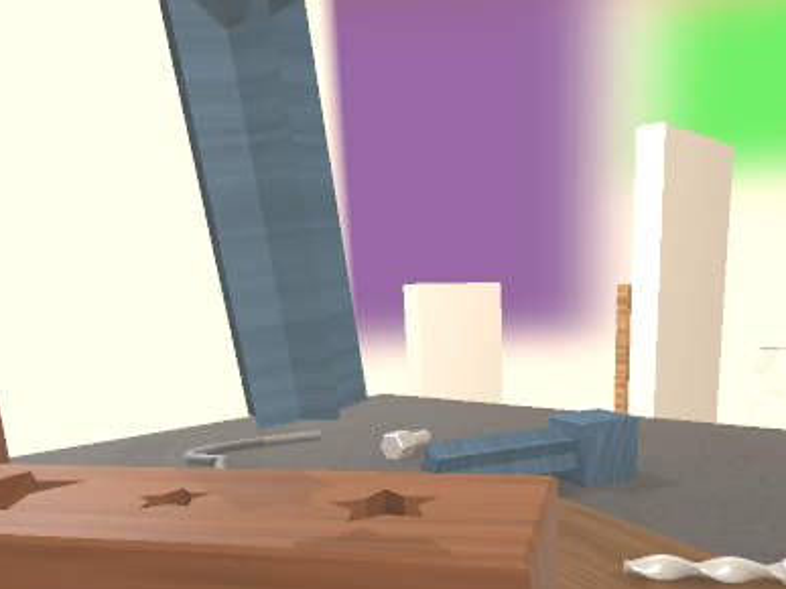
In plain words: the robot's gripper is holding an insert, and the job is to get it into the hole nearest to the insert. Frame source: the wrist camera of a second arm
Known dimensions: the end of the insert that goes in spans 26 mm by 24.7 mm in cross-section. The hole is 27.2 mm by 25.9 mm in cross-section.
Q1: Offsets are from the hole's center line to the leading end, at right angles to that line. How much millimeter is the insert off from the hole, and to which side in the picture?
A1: 15.8 mm to the left
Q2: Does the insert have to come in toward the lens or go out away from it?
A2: out
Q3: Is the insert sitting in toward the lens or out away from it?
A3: in
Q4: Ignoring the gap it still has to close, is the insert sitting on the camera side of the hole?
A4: Yes
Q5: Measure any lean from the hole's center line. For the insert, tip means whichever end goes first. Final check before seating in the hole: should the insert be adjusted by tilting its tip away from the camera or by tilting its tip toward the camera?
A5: It should be adjusted by tilting its tip 4° toward the camera.
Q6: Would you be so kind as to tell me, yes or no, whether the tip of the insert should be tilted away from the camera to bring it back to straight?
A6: No
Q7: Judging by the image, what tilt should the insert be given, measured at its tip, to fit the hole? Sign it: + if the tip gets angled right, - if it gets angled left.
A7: -5°
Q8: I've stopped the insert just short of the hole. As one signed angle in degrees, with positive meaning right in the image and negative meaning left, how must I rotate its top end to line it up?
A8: 5°
